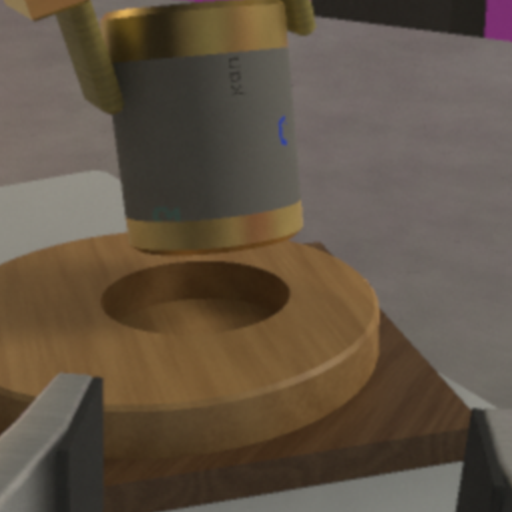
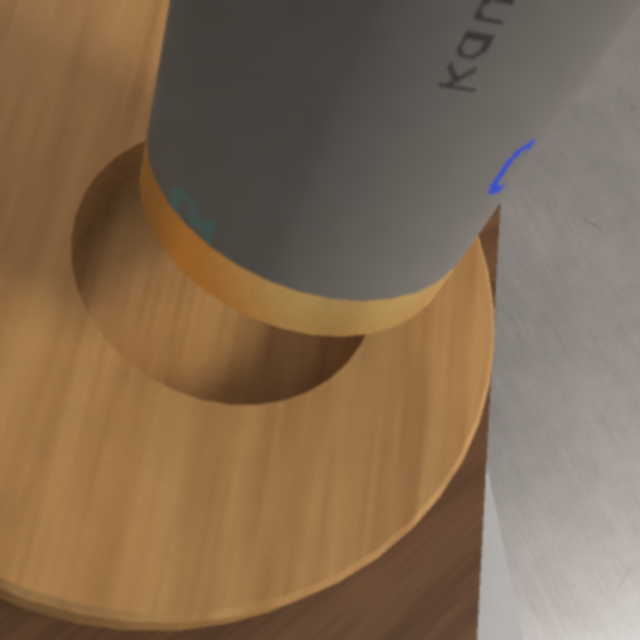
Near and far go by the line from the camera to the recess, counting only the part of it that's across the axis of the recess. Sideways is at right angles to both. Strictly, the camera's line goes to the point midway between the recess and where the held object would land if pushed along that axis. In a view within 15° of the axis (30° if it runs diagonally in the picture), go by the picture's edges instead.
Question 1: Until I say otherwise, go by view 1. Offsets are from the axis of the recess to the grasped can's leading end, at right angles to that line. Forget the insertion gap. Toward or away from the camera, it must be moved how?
Toward the camera

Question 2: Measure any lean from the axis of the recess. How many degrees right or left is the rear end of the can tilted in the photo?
3° left.

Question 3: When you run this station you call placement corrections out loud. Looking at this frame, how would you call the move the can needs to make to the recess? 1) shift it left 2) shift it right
1

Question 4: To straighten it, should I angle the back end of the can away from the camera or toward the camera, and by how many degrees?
Toward the camera, 11 degrees

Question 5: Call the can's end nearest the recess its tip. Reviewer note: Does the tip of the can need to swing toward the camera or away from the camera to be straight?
The tip needs to swing 11° away from the camera.
